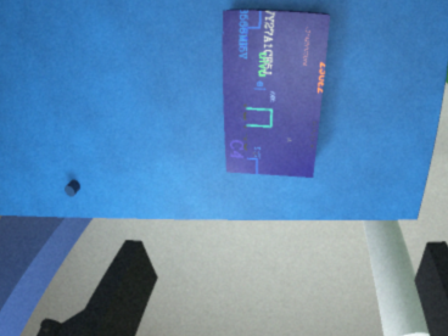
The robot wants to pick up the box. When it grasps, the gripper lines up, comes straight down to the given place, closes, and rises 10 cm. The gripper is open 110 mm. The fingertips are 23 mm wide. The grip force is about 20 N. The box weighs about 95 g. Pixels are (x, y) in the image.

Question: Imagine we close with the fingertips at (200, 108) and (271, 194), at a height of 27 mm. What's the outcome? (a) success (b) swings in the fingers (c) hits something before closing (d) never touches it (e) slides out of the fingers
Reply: e
